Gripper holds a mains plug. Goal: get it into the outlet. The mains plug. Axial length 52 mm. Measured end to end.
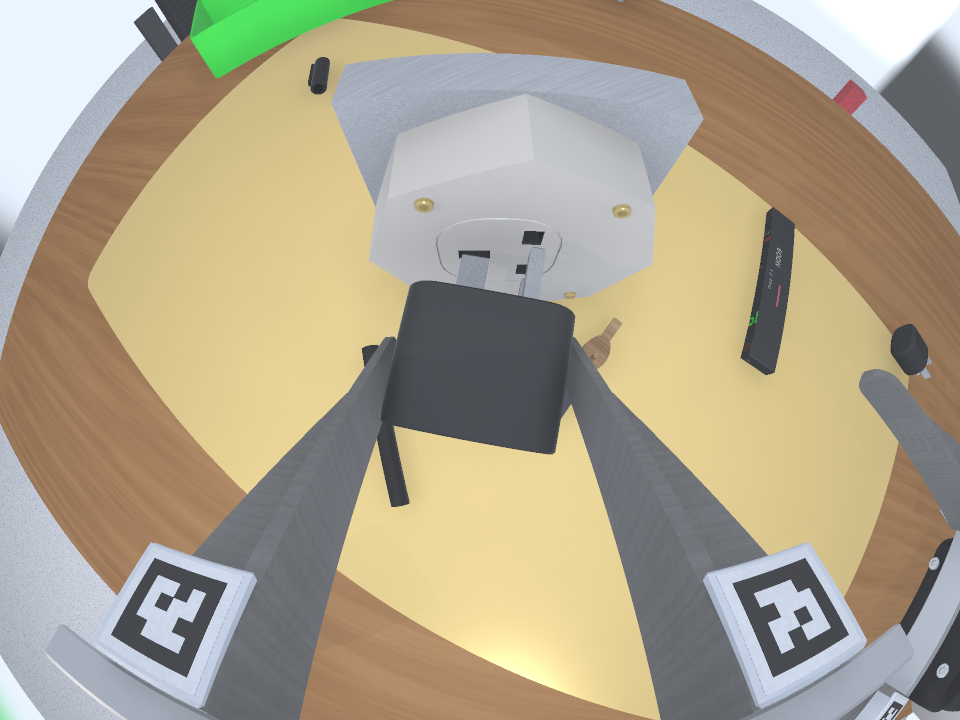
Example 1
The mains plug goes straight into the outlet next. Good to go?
No. Swing the mains plug's back end 11° right, pivoting on its tip. Move the mains plug 1 mm left and 3 mm to the far side. Then slide it straight in.
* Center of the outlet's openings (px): (498, 254)
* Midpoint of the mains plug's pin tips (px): (500, 262)
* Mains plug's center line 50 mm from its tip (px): (468, 429)
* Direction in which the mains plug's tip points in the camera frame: [0.18, -0.97, 0.18]
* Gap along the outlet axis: 4 mm
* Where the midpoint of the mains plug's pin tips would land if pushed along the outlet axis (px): (500, 249)
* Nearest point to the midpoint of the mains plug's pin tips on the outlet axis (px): (498, 267)
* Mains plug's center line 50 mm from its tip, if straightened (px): (502, 432)
